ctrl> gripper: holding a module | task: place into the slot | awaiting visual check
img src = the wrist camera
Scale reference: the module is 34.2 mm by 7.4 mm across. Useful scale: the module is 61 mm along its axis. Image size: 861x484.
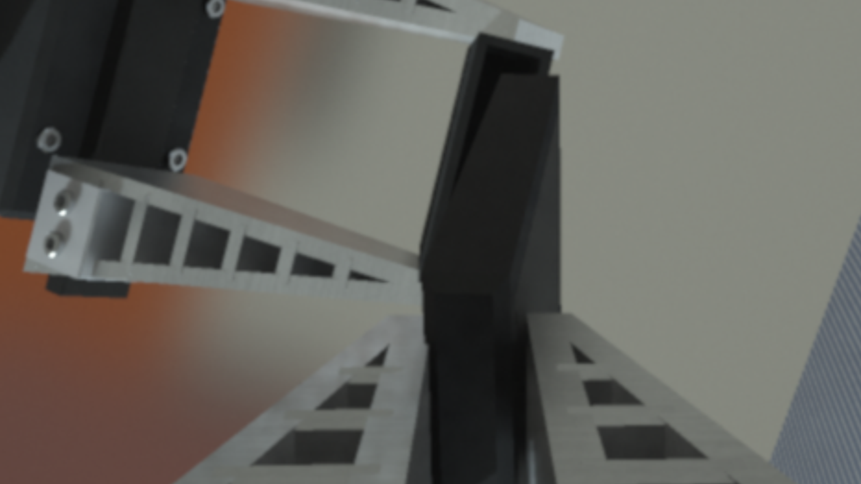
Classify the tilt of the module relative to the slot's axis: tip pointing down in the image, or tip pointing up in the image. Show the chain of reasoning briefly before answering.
Tip at (533, 197)
50 mm back along its center line: (484, 395)
If it were straight, that would be at (581, 234)
The difference has a component of 165.5 px down in the image
At about 10.81 px/mm, that's 165.5 / 10.81 = 15.3 mm
Its back end leans asin(15.3 / 50) = 18° that way, so its tip points up in the image
Final answer: up
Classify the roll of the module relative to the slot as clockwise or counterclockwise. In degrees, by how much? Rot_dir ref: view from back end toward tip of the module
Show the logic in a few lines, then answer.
Across its tip, its midline runs from (514, 196) to (551, 197)
Matched to the slot, that would run from (515, 192) to (550, 201)
So it's rolled about 14° counterclockwise
Final answer: counterclockwise, 14°
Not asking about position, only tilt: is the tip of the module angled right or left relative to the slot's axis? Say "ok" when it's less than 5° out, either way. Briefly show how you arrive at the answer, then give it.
Tip at (533, 197)
50 mm back along its center line: (484, 395)
If it were straight, that would be at (581, 234)
The difference has a component of 93.1 px left
At about 10.76 px/mm, that's 93.1 / 10.76 = 8.7 mm
Its back end leans asin(8.7 / 50) = 10° that way, so its tip points right
Final answer: right
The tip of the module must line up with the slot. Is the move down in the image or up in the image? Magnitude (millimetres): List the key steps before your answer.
Tip at (533, 197), slot at (487, 165)
Gap along the axis ≈ 23.5 mm
Pushed straight in, it lands at (519, 186)
Its miss has a component of 20.7 px down in the image
Scale that way ≈ 6.7 px/mm
Offset = 20.7 / 6.7 = 3.1 mm
Final answer: up, 3.1 mm
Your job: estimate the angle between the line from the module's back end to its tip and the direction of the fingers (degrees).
11°
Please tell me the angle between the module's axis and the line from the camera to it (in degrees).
22°
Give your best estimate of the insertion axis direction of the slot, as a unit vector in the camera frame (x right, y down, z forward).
[-0.07, 0.01, 1.00]
